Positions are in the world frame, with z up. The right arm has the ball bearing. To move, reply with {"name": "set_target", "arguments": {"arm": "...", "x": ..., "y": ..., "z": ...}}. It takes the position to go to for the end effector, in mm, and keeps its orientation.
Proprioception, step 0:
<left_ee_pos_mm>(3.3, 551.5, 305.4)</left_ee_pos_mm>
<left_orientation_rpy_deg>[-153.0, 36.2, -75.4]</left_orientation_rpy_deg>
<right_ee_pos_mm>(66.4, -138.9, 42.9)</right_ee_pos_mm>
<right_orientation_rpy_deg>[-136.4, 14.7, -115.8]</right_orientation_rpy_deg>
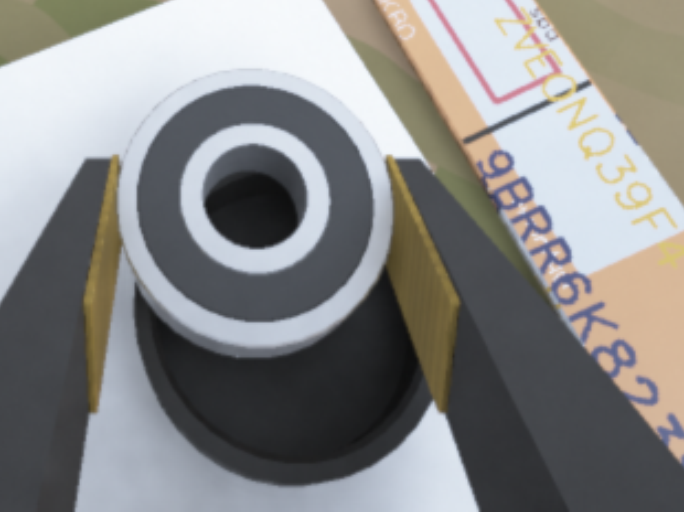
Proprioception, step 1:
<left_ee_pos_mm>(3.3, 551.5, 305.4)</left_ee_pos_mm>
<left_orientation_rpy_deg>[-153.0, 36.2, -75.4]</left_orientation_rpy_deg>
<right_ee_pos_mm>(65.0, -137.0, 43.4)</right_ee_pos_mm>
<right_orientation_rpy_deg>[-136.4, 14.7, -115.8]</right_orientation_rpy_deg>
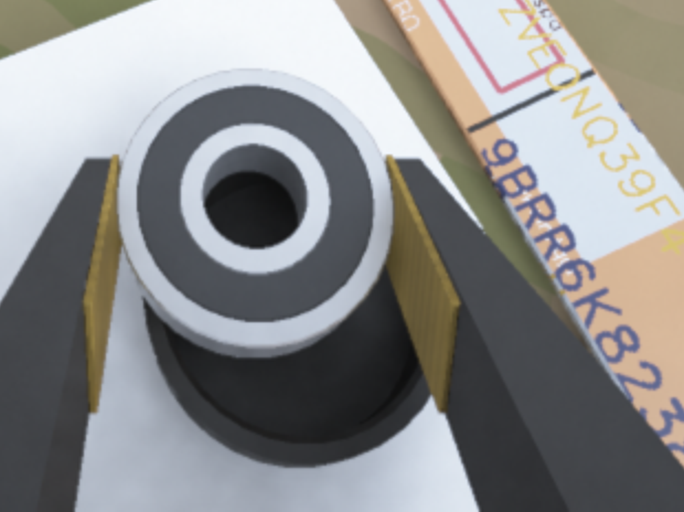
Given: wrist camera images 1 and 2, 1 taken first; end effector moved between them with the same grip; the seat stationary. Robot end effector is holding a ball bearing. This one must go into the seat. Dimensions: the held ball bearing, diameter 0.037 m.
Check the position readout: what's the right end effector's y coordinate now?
-137.0 mm
